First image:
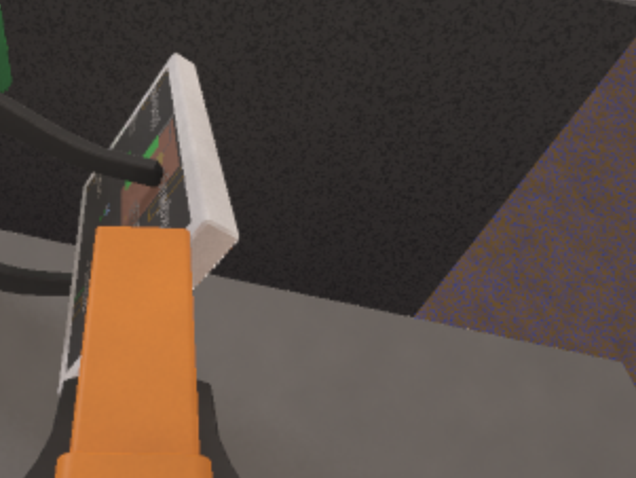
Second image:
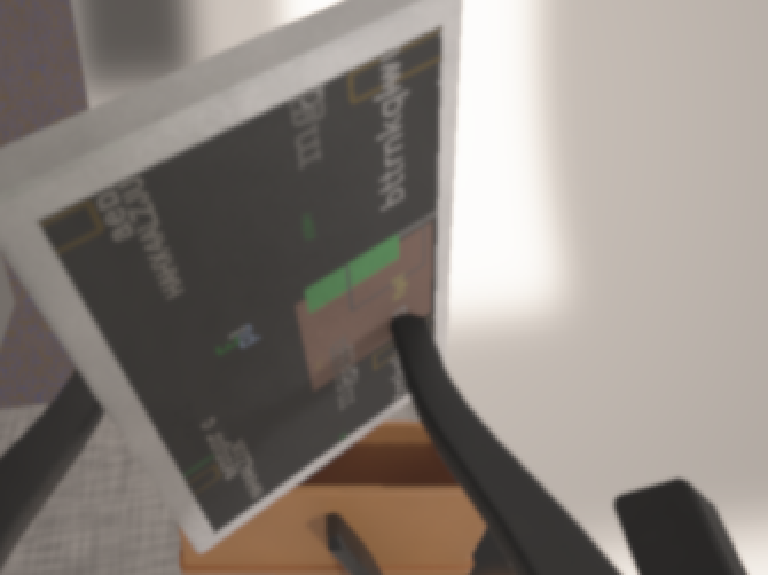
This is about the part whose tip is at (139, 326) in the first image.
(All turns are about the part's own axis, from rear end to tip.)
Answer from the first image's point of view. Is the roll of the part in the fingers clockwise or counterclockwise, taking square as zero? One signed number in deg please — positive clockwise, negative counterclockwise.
31.0
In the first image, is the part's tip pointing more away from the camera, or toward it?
Toward
